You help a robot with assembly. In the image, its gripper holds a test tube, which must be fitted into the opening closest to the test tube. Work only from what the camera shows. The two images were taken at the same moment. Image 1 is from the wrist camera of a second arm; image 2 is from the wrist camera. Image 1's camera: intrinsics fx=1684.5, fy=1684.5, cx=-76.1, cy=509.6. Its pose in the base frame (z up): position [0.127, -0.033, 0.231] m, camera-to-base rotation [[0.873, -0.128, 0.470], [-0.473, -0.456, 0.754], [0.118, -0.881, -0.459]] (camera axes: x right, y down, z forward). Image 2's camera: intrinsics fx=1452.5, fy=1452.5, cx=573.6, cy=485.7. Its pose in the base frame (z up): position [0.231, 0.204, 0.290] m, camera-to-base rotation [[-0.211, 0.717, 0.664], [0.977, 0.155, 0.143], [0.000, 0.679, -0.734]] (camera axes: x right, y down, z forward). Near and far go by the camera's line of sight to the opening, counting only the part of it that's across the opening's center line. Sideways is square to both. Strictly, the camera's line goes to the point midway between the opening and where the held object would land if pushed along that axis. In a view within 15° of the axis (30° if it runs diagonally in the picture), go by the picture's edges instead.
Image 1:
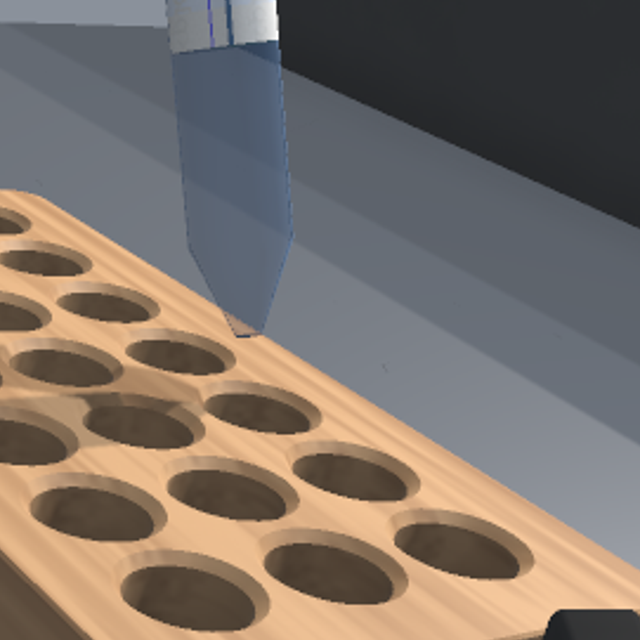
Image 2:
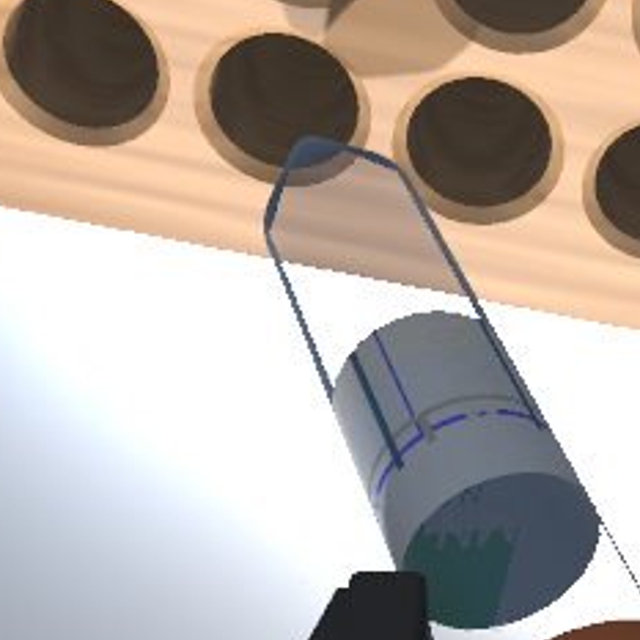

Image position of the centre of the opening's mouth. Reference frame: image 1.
(258, 406)
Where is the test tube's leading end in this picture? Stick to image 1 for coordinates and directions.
(248, 335)
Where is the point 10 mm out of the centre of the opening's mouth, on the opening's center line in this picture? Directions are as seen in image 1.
(269, 357)
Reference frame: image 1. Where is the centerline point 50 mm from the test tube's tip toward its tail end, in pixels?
(225, 61)
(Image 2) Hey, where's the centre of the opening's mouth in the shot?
(282, 109)
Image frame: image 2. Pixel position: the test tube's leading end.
(310, 153)
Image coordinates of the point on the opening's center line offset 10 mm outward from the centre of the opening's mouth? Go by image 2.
(271, 146)
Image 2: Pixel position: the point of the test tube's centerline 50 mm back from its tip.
(416, 375)
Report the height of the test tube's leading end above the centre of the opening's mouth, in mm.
12.4 mm
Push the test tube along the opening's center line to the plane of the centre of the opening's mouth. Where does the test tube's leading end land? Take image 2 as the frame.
(322, 107)
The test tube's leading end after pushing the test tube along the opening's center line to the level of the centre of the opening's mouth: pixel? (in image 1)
(235, 395)
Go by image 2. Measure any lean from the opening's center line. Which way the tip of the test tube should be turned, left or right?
It should be turned to the right.
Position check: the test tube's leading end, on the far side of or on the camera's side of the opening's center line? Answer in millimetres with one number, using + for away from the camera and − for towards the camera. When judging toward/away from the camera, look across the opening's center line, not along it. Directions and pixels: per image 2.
-2.3
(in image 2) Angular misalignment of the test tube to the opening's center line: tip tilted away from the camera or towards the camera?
away
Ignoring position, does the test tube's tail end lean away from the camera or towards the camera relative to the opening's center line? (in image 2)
towards
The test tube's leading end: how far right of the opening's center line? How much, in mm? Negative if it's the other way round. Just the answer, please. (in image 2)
5.0
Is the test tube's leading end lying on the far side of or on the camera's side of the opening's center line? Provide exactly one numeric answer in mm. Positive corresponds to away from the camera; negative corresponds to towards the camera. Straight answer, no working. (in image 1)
2.8
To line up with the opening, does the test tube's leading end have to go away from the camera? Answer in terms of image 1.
no
